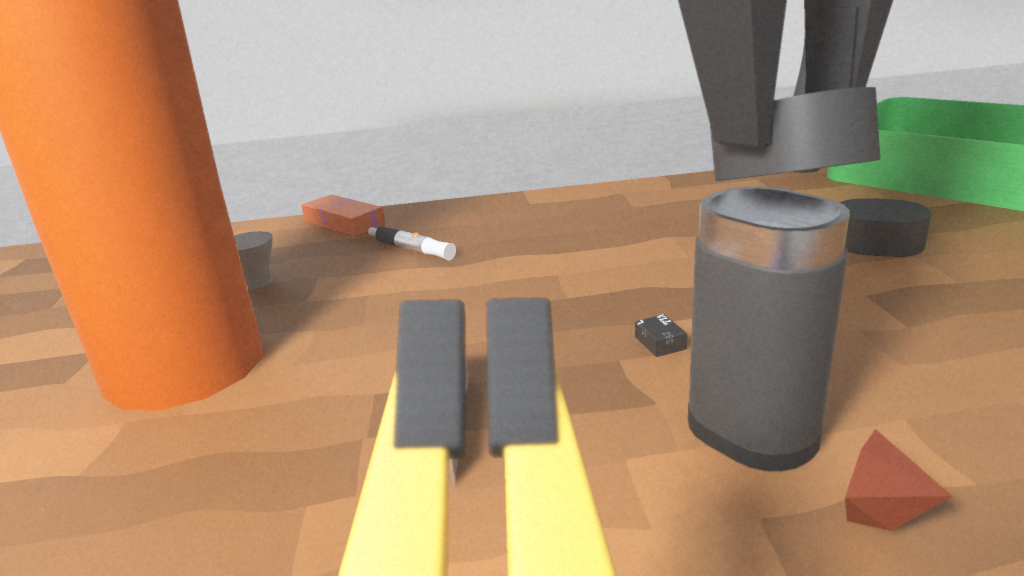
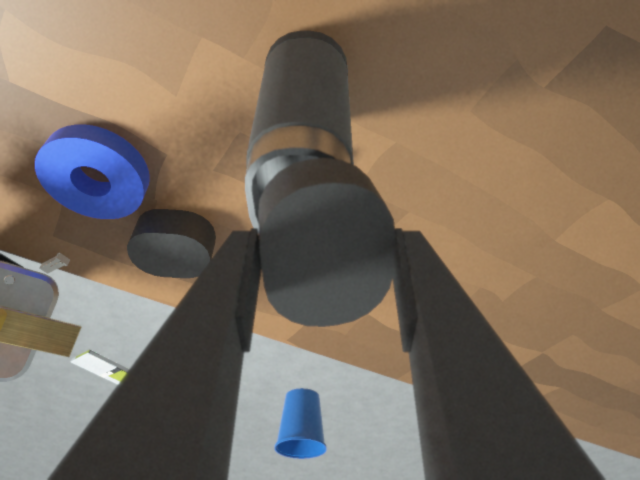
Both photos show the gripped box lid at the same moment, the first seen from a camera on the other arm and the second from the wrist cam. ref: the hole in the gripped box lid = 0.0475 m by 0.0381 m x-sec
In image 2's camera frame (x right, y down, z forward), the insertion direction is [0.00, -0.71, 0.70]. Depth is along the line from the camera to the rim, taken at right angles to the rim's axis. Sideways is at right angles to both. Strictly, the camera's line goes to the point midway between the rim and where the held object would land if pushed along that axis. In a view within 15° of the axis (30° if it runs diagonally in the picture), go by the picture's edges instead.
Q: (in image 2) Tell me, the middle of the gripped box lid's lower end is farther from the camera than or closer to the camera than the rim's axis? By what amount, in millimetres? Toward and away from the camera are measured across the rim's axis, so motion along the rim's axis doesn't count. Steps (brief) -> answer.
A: Image 2: leading end at [319, 228], rim at [299, 203]
Image 1: leading end at [793, 171], rim at [771, 206]
Let g be the gap along the axis, d the offset away from image 2's camera, and s the offset to the right in image 2
s ≈ 7.4 mm
In image 2 it looks 8.1 mm out along the axis: 0.65 g + 0.76 d - 0.03 s = 8.1
In image 1 it looks 11.7 mm out along the axis: 0.94 g - 0.19 d + 0.27 s = 11.7
Solving: g = 10.7 mm, d = 1.8 mm
Answer: 1.8 mm farther
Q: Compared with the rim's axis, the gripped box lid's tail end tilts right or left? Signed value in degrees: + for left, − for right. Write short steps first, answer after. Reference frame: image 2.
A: Leading end at [319, 228]
20 mm back along its center line: [328, 258]
If it were straight, that would be at [319, 273]
The difference has a component of 8.5 px right
At about 3.27 px/mm, that's 8.5 / 3.27 = 2.6 mm
Its tail end leans asin(2.6 / 20) = 7° that way, so its leading end points left
Answer: -7
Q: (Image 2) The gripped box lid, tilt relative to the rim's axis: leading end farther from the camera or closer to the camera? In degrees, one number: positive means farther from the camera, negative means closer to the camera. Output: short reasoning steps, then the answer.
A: Leading end at [319, 228]
20 mm back along its center line: [328, 258]
If it were straight, that would be at [319, 273]
The difference has a component of 12.6 px closer to the camera
At about 2.17 px/mm, that's 12.6 / 2.17 = 5.8 mm
Its tail end leans asin(5.8 / 20) = 17° that way, so its leading end points farther from the camera
Answer: 17
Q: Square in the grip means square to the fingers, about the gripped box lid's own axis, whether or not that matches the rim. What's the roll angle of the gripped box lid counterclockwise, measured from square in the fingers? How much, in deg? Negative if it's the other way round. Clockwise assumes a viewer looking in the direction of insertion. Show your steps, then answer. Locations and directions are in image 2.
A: Across its leading end, its midline runs from [260, 233] to [377, 223]
Square in the fingers, that would run from [260, 232] to [377, 224]
So it's rolled about 1° counterclockwise
Answer: 1
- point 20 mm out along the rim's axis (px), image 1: [777, 146]
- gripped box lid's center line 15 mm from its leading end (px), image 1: [790, 124]
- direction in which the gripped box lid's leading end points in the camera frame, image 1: [0.13, 0.98, 0.12]
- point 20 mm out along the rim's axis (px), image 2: [296, 243]
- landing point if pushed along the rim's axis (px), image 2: [320, 207]
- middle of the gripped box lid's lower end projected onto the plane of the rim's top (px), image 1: [790, 202]
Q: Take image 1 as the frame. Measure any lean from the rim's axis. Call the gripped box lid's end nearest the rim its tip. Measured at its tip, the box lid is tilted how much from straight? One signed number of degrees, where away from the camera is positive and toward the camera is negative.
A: -16°
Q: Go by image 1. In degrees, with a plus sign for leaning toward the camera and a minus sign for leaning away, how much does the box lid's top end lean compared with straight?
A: -16°
